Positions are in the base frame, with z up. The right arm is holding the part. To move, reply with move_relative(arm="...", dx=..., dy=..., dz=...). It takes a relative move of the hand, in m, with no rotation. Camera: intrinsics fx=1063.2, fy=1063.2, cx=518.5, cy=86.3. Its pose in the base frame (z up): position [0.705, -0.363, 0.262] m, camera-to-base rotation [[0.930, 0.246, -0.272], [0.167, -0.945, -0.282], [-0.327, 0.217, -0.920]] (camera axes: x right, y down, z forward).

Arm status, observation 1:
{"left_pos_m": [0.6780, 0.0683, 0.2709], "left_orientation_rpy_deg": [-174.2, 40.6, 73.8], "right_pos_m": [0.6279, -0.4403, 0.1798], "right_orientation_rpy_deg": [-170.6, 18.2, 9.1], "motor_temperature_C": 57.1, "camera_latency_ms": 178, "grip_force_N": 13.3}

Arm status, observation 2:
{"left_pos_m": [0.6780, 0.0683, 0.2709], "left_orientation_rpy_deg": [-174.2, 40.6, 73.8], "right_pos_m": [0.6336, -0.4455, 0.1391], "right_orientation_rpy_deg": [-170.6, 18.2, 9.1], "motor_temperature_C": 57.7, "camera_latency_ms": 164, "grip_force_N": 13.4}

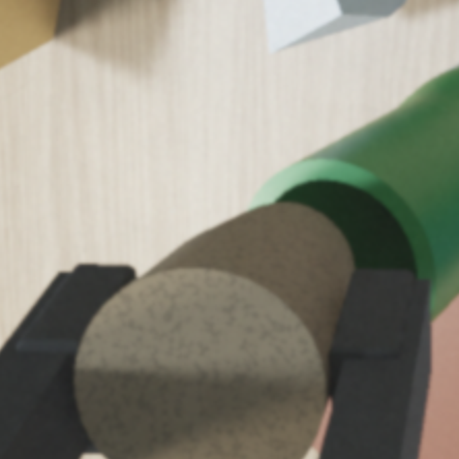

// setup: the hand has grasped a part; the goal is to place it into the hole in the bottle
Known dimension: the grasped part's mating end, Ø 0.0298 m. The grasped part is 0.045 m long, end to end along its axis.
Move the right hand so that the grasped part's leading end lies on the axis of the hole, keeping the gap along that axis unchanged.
move_relative(arm="right", dx=0.0069, dy=0.0012, dz=0.0000)
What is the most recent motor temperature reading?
57.7 C
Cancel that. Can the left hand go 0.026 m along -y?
move_relative(arm="left", dx=0.0000, dy=-0.0260, dz=0.0000)
